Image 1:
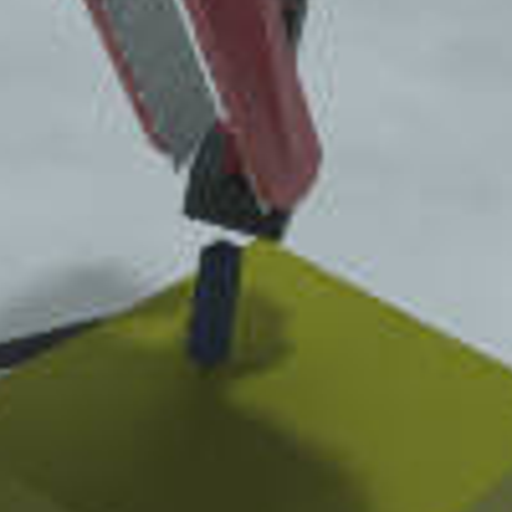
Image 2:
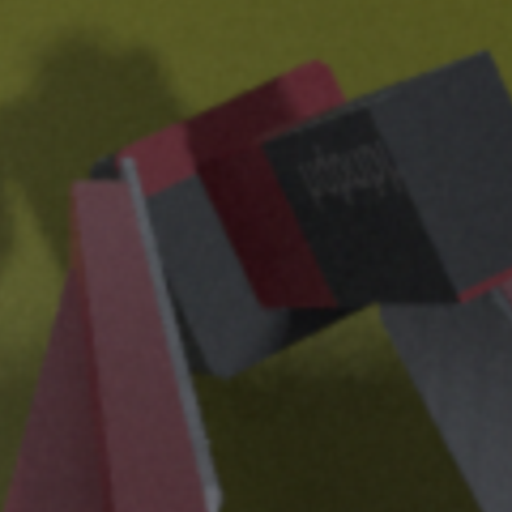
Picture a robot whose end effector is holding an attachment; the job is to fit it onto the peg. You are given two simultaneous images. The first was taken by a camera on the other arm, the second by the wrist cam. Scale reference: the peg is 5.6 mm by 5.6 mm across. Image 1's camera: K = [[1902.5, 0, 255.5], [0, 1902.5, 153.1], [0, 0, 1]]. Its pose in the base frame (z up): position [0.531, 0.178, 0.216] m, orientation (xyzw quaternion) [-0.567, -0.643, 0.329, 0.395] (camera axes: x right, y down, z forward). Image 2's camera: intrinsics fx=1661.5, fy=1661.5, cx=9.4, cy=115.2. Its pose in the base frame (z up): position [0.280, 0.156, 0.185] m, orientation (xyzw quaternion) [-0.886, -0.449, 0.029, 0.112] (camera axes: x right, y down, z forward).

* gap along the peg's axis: 8 mm
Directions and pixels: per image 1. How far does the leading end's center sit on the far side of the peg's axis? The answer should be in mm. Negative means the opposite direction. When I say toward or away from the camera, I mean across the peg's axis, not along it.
0
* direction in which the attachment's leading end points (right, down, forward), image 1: [-0.15, 0.79, 0.59]
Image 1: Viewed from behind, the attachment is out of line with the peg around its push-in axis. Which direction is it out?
Counterclockwise
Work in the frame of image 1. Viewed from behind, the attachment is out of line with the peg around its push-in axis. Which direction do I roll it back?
Clockwise
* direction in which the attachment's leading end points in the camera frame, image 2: [-0.15, 0.12, 0.98]
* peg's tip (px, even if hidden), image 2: [192, 260]
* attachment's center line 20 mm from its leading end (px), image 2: [333, 203]
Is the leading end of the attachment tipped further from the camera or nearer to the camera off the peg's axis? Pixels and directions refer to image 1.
further
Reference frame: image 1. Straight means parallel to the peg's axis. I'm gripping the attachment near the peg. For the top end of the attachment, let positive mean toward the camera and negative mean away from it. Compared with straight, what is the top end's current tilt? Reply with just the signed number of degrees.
8
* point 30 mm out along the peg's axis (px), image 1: [248, 73]
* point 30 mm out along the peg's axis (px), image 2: [276, 185]
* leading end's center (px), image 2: [233, 223]
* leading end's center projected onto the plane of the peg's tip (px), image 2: [212, 241]
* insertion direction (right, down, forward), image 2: [-0.05, 0.22, 0.97]
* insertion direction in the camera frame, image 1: [-0.13, 0.87, 0.47]
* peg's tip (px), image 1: [222, 246]
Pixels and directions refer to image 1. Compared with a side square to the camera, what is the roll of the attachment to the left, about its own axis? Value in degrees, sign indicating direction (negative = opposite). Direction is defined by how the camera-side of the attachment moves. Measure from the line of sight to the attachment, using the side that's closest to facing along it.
8
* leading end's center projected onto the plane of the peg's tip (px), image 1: [236, 247]
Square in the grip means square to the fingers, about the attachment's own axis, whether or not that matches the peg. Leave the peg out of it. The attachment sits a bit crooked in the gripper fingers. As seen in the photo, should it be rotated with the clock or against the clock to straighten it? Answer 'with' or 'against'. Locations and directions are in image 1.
with
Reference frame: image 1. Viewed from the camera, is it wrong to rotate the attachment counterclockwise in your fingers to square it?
Yes
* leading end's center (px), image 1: [243, 201]
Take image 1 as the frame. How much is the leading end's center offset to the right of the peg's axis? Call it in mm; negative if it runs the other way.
2
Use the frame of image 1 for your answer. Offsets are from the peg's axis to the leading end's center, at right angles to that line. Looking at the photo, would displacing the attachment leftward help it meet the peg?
Yes
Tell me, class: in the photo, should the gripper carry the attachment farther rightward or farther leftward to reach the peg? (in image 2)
It should carry it farther leftward.
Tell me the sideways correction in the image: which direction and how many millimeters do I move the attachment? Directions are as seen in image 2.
Left, 2 mm
